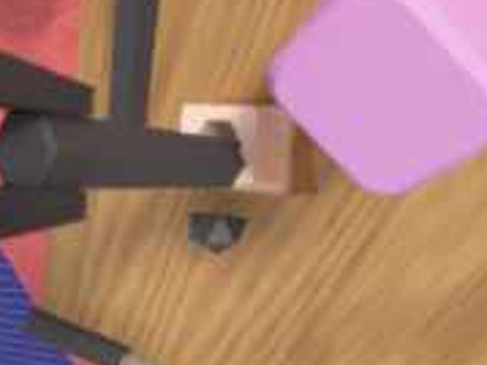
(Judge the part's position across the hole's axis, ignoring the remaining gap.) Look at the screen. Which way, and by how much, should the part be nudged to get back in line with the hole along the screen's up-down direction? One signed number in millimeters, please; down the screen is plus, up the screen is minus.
-5.3 mm

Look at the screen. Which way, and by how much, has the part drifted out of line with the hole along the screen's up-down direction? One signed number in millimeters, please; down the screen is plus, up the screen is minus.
+5.3 mm

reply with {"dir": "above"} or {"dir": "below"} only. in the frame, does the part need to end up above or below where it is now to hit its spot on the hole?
{"dir": "above"}

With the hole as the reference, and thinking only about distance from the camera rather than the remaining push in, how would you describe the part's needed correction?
Further from the camera

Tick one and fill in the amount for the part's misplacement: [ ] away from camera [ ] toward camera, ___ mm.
Toward camera, 3.6 mm
